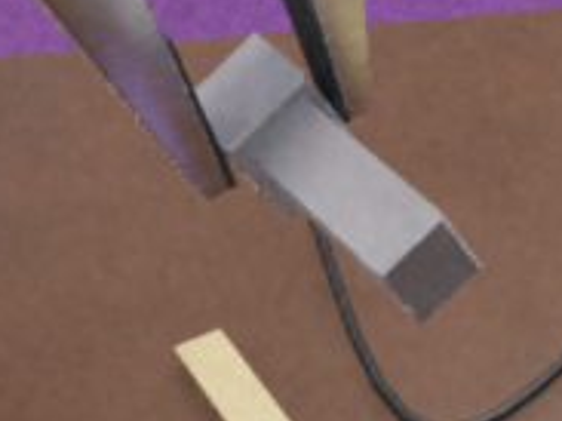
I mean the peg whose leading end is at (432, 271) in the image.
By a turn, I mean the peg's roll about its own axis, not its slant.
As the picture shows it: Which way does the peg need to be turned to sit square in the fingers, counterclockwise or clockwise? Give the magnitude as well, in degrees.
Clockwise, 16°

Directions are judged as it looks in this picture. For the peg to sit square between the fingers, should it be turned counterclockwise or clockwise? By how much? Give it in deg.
Clockwise, 16°

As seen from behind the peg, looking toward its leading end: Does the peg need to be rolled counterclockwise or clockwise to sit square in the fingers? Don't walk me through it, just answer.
Counterclockwise

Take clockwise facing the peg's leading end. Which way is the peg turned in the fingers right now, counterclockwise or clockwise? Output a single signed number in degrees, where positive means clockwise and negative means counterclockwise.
-16
